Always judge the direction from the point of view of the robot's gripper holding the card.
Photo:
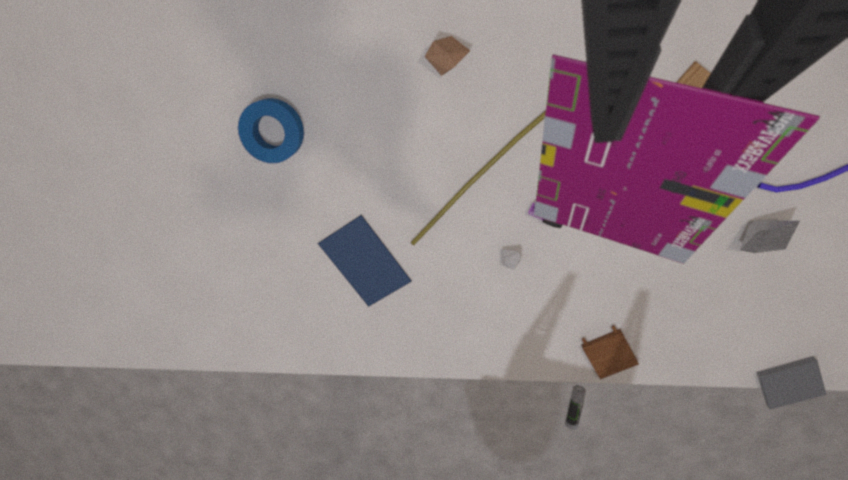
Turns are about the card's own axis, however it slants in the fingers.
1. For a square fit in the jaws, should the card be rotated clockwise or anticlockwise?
Anticlockwise

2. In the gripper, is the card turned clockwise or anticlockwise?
Clockwise
